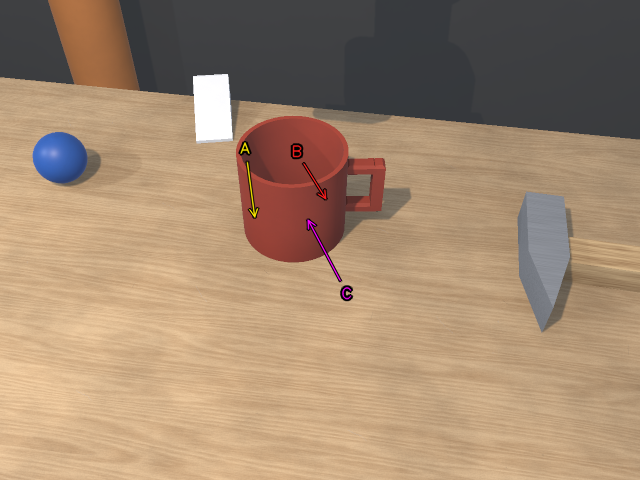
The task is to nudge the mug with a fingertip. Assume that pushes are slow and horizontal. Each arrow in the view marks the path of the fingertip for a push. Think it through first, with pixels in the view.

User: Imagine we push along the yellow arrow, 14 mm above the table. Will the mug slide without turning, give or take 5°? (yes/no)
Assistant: Center of mass: [301, 195]
Path: [247, 162] to [254, 216]
Looking along the push, its line passes 37 mm right of the center of mass.
Pushing on the right turns it counterclockwise.
Answer: no
